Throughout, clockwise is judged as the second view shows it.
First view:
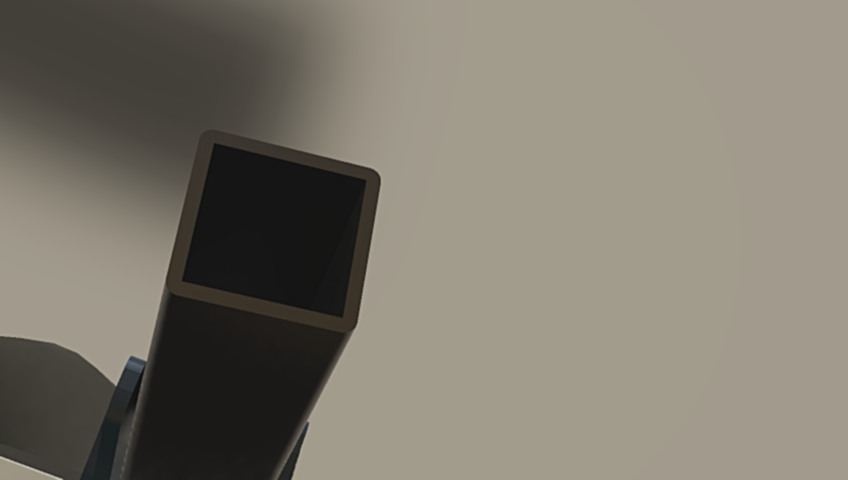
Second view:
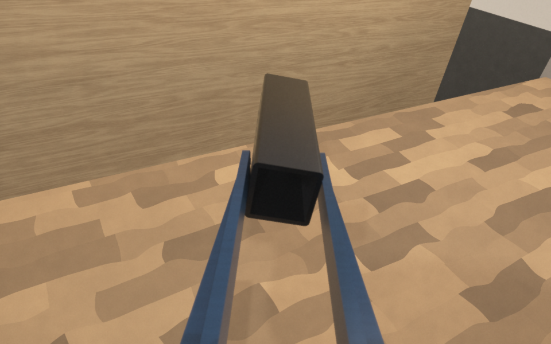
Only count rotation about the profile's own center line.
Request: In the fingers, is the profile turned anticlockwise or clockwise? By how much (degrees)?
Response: clockwise, 9 deg
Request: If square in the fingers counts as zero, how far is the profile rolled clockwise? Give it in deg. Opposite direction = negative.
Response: 9
